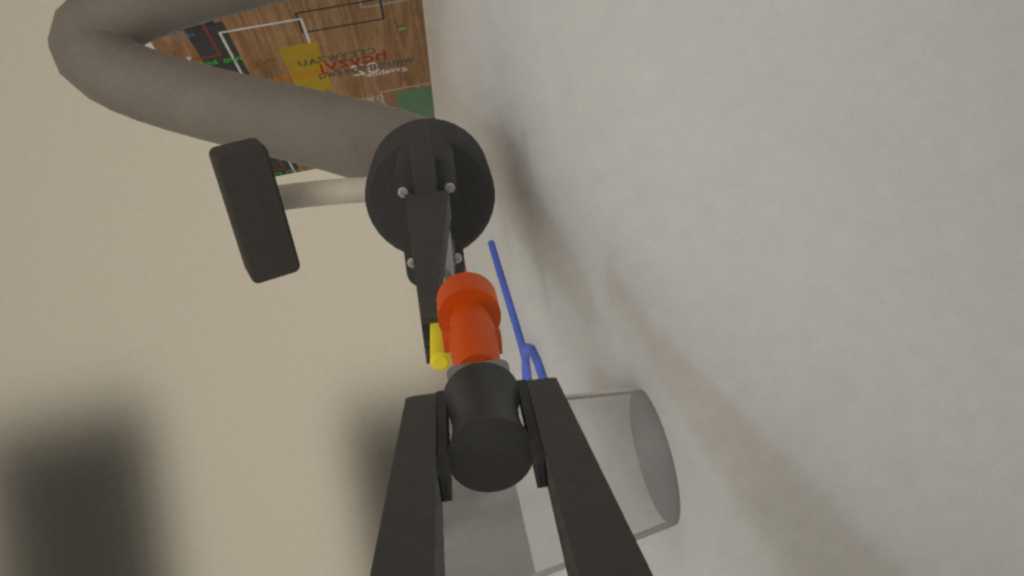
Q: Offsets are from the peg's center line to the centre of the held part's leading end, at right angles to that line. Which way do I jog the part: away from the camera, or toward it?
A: away
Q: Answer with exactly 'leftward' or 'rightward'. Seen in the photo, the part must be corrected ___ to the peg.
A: leftward
